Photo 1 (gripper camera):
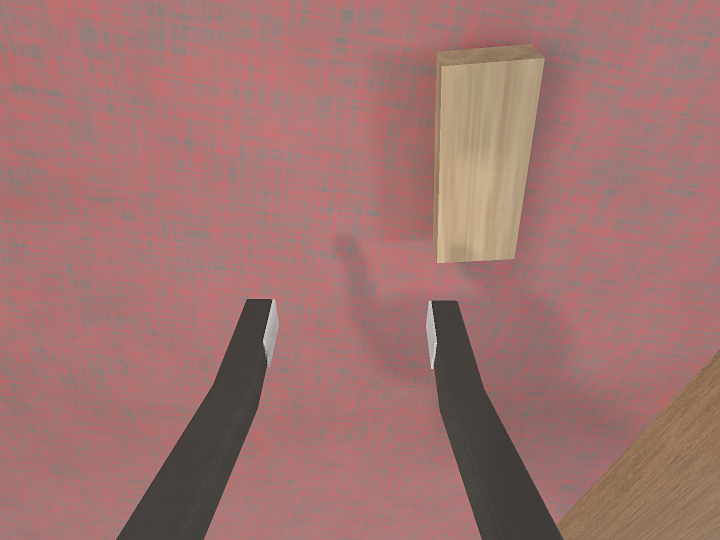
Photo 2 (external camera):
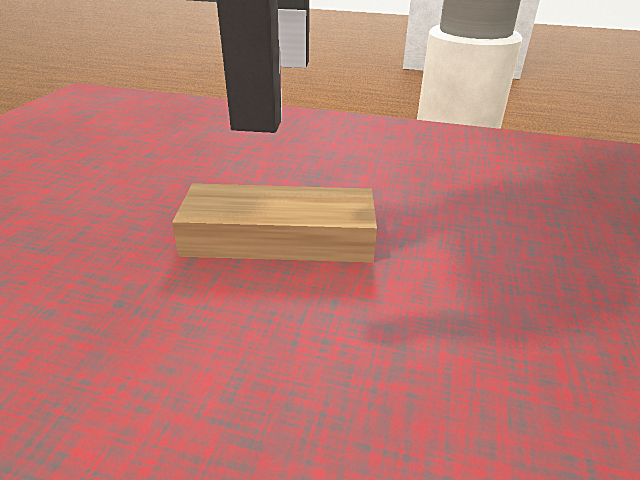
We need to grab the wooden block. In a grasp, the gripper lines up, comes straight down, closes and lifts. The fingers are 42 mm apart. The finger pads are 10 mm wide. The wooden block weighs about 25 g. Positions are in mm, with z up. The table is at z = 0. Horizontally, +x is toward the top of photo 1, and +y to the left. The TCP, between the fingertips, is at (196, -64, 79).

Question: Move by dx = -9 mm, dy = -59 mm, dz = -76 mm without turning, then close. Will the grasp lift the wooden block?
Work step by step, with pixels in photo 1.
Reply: Open fingertips: (449, 202) and (552, 202)
Their height above the table: 3 mm
Way in: a finger hits the wooden block at (454, 208).
Answer: No.

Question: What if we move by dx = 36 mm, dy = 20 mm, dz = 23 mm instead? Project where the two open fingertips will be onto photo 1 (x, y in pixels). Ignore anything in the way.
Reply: (138, 261) and (352, 262)

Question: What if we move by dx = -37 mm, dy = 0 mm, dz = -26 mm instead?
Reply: (298, 334) and (412, 336)
